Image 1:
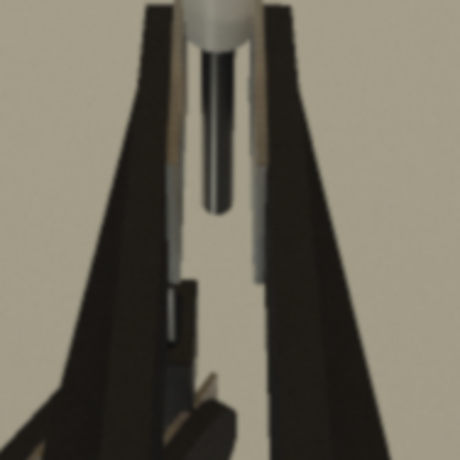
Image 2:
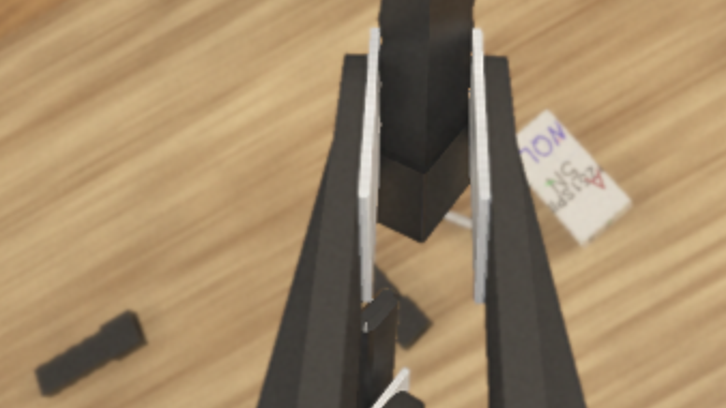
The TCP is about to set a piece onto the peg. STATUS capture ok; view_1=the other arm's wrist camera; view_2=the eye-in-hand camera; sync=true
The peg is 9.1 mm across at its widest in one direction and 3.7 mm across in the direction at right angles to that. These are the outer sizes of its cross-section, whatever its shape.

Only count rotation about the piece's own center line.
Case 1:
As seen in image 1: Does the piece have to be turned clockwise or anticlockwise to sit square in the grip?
clockwise

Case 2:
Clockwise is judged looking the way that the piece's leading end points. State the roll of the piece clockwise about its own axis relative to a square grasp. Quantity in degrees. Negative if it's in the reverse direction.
30

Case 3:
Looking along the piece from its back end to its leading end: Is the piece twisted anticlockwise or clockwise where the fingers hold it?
clockwise

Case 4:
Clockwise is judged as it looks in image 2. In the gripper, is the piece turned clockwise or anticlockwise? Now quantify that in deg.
clockwise, 30°
